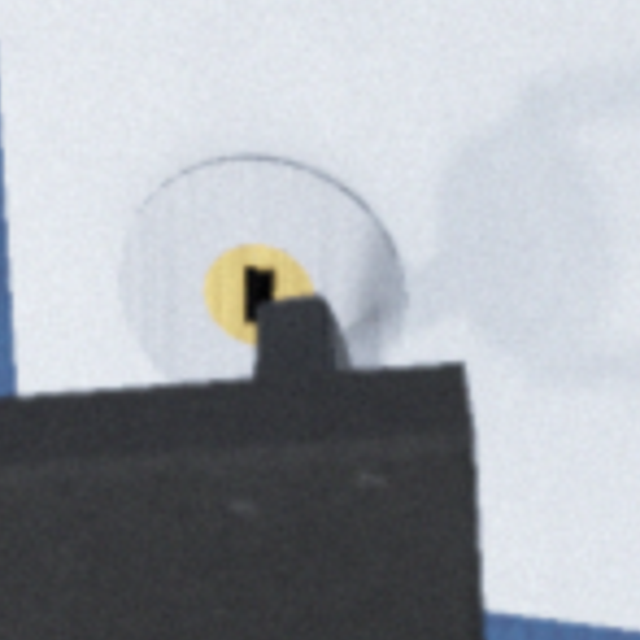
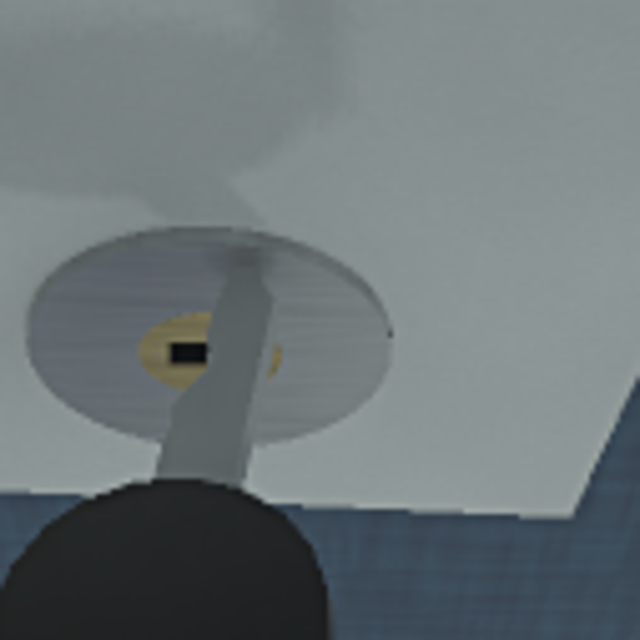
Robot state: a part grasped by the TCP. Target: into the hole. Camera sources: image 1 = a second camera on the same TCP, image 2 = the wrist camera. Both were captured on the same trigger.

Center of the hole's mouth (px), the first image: (259, 296)
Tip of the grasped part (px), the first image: (366, 328)
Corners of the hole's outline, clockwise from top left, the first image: (243, 265), (275, 268), (274, 326), (243, 323)
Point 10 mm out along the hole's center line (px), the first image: (239, 339)
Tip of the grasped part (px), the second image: (245, 278)
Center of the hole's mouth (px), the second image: (210, 354)
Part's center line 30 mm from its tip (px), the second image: (168, 610)
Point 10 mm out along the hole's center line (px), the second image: (207, 457)
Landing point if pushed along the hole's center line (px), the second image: (245, 274)
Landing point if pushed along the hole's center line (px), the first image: (367, 327)

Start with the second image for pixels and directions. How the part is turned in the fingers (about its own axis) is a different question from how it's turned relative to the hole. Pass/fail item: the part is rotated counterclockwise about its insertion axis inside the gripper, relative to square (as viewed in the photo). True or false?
True

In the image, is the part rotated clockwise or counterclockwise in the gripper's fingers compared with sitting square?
counterclockwise

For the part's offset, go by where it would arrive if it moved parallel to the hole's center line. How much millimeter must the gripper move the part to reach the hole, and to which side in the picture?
2.8 mm to the left

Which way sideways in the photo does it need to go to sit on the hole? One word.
left

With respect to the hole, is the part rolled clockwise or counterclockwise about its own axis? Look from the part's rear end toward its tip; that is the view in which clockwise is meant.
Counterclockwise

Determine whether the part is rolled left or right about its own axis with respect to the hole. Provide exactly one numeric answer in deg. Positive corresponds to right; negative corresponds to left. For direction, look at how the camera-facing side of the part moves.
-15

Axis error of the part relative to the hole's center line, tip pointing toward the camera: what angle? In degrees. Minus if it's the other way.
-1

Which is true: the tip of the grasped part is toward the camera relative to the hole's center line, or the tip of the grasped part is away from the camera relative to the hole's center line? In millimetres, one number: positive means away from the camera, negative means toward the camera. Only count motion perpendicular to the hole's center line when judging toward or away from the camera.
-11.6

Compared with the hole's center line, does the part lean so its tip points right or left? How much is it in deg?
Right, 10°
